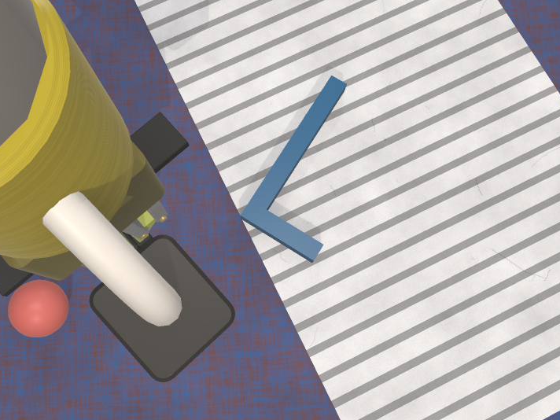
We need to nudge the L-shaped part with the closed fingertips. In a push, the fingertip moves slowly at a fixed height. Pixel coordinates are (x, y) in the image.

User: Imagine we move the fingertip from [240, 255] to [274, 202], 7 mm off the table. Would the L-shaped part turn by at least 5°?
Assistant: No
